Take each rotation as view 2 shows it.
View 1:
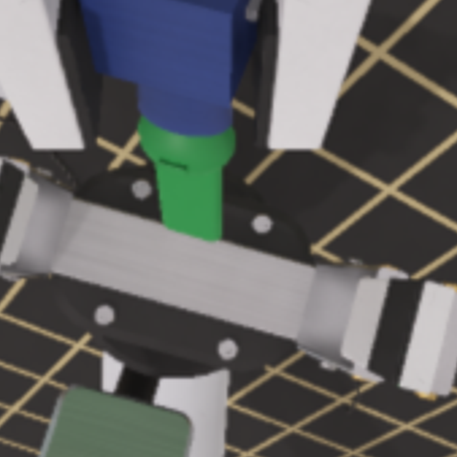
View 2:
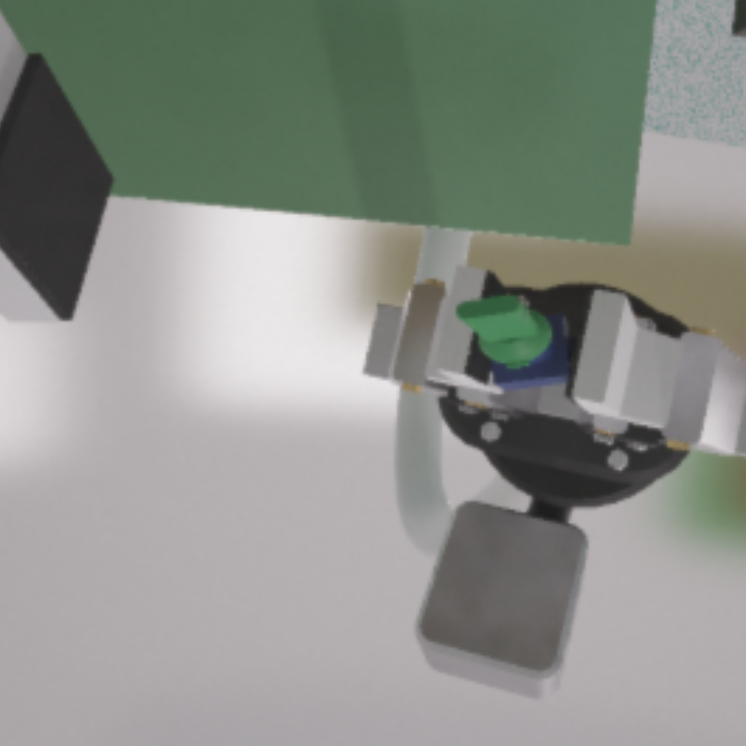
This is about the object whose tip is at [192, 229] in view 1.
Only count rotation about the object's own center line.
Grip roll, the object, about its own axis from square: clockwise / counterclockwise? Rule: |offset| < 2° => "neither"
Counterclockwise
